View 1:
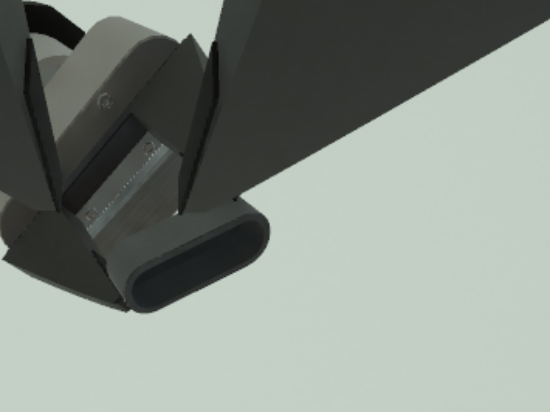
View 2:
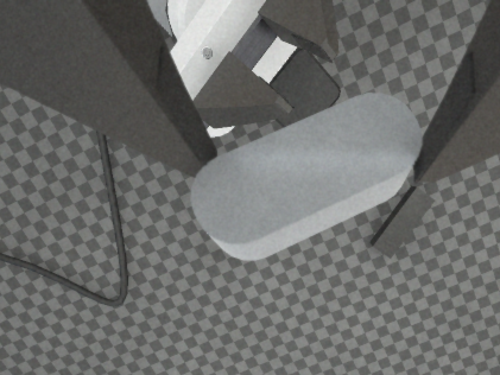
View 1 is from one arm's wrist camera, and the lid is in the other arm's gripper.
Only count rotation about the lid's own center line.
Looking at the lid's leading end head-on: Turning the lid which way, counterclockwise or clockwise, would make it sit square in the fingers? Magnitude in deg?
Counterclockwise, 27 degrees
